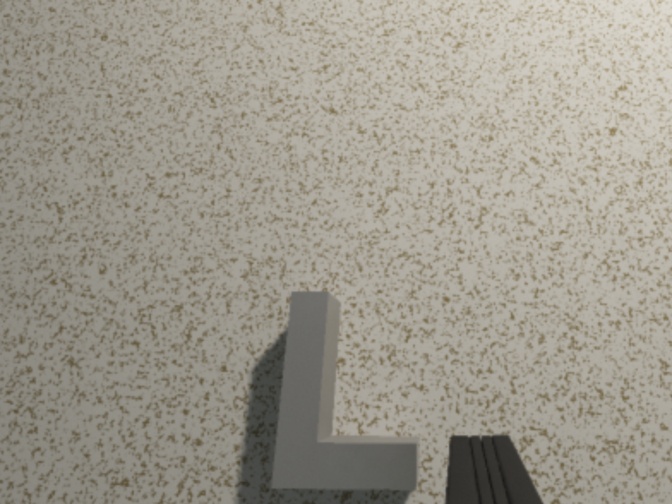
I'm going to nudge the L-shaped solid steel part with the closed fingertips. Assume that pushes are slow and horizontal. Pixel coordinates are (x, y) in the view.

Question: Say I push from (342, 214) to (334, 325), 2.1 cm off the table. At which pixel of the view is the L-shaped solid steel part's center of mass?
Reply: (330, 409)

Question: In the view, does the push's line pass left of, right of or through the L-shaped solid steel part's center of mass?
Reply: Through it

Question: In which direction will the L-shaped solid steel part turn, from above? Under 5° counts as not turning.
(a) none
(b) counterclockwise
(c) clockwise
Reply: a
